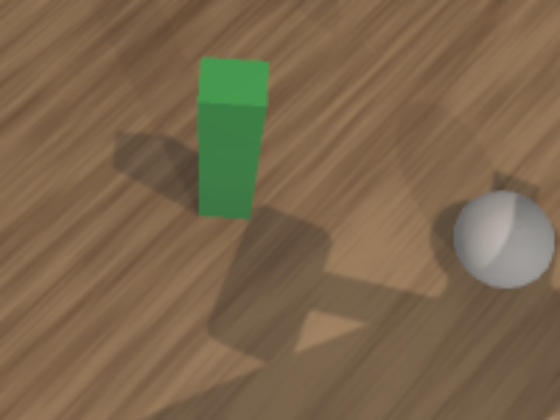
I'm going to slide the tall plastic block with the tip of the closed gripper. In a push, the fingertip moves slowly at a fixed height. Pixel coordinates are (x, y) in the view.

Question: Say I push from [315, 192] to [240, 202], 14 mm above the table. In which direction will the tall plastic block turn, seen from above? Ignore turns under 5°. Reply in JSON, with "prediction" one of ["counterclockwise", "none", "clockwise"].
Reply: {"prediction": "clockwise"}

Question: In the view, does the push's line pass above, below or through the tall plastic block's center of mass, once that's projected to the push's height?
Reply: Below it

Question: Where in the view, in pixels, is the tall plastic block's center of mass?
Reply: [229, 149]

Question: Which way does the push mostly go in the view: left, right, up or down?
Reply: left
